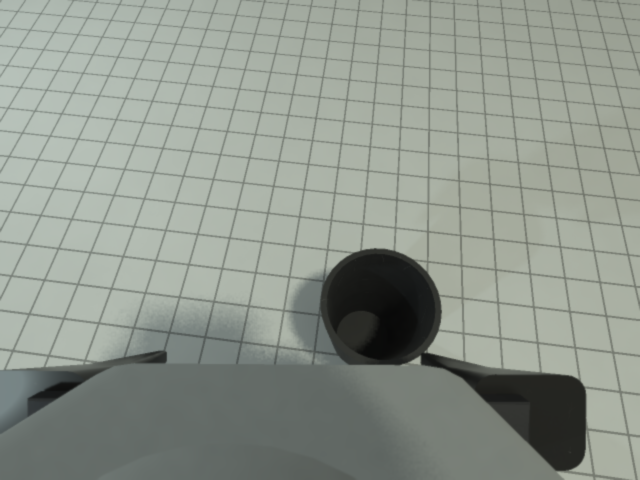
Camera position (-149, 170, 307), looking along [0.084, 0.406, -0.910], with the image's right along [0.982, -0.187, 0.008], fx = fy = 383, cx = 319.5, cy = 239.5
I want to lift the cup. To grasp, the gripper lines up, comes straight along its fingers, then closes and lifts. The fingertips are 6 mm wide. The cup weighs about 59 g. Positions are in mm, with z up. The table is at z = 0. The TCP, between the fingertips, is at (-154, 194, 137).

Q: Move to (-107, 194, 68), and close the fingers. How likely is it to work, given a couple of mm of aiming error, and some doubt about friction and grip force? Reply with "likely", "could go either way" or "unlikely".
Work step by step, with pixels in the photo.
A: Open fingertips: (287, 357) and (467, 359)
Their height above the table: 68 mm
Way in: clear.
The fingers overlap it by 24 mm from their tips.
They meet a corner or a slope.
That's too steep for friction to hold.
Answer: unlikely

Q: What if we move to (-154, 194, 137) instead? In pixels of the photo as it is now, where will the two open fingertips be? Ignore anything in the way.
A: (167, 356) and (420, 358)
